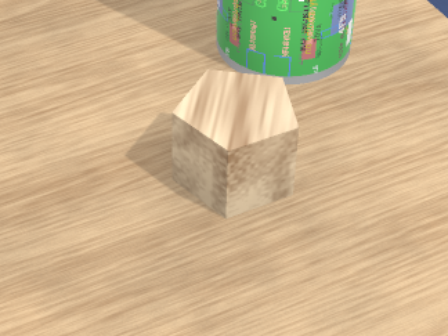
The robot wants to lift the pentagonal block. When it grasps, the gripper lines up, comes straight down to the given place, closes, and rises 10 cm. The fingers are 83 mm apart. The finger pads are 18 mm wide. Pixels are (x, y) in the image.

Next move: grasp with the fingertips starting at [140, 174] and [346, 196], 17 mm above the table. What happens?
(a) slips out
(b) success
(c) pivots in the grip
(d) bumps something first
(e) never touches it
a
